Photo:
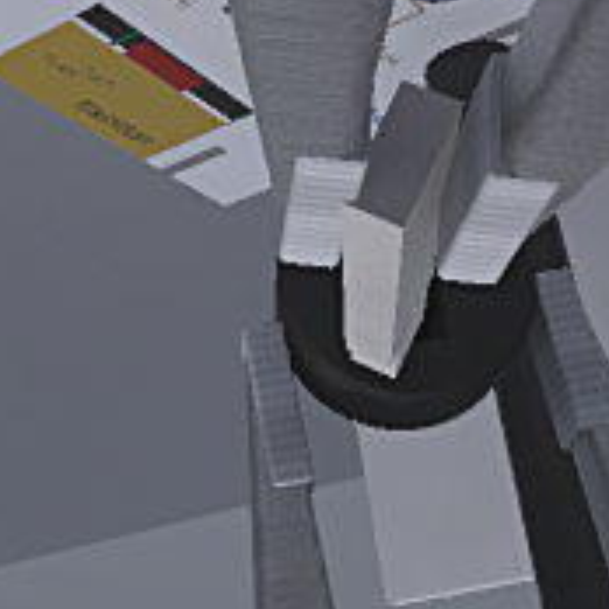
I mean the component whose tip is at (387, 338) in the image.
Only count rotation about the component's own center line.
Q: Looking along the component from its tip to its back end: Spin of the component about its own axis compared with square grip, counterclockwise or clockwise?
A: counterclockwise
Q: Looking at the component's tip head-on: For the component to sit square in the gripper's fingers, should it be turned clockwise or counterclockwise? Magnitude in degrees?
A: 20° clockwise
